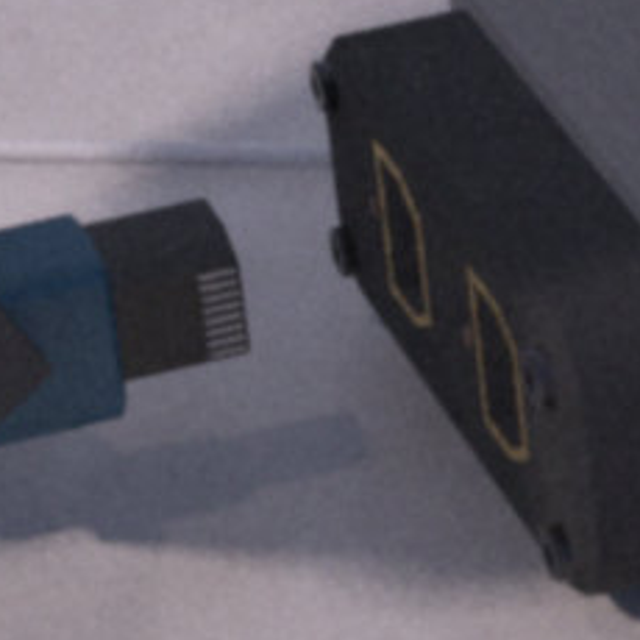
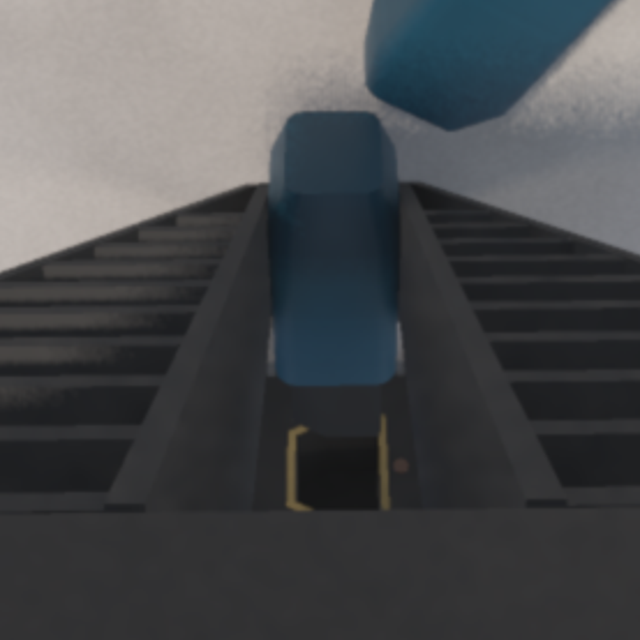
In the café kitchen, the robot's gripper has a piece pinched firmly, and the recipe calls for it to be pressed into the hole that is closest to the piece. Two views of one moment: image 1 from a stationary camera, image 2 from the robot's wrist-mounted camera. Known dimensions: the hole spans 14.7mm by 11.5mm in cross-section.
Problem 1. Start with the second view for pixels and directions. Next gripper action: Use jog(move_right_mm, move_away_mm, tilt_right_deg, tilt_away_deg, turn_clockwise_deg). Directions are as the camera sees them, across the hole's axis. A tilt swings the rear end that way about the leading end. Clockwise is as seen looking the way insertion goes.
jog(0.1, 0.0, 0, 0, 0)
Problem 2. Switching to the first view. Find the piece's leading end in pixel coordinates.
(230, 283)
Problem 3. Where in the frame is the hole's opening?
(403, 243)
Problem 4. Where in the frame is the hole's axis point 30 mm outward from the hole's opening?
(98, 314)
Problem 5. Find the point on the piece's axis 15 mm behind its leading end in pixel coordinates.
(75, 319)
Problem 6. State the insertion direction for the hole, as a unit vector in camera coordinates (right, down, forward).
[0.90, -0.22, 0.37]
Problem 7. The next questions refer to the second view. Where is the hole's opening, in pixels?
(337, 467)
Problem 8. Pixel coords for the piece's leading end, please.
(336, 391)
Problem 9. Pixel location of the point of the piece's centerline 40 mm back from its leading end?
(333, 166)
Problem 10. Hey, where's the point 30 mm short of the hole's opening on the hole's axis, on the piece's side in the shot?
(335, 327)
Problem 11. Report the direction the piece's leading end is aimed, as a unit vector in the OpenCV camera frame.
[0.01, 0.76, 0.64]
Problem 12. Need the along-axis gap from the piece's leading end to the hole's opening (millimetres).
17 mm
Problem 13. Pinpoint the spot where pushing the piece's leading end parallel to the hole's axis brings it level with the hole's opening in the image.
(337, 467)
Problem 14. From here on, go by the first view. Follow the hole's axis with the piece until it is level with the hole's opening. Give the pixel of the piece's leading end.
(404, 243)
